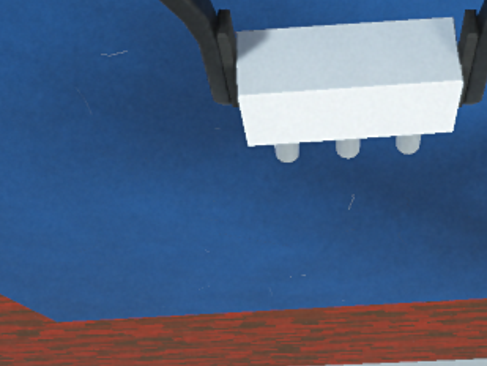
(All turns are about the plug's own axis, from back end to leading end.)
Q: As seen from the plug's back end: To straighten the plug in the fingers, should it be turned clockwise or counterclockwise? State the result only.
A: clockwise

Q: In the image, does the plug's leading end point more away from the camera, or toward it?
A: away

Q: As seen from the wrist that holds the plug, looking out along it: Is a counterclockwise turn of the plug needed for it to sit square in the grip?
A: no

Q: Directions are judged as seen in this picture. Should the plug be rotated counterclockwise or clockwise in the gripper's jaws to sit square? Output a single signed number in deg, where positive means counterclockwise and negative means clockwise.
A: -5
